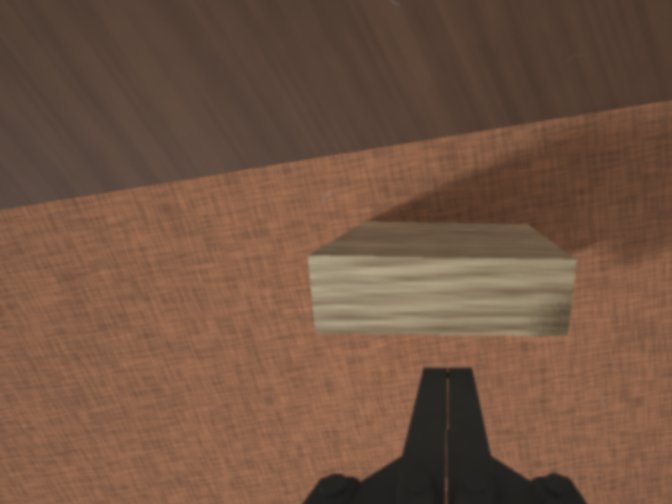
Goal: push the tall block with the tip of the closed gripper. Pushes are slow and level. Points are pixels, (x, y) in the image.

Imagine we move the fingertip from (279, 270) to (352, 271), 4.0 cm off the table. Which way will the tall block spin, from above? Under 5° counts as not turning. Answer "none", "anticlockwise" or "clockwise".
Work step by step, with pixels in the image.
In the image, it goes mostly right.
The center of mass is at (444, 267). Projected to the push's height, it's at (444, 273).
The push's line passes through the center of mass.
Pushing right, through the center of mass, slides it with almost no turn.
Answer: none
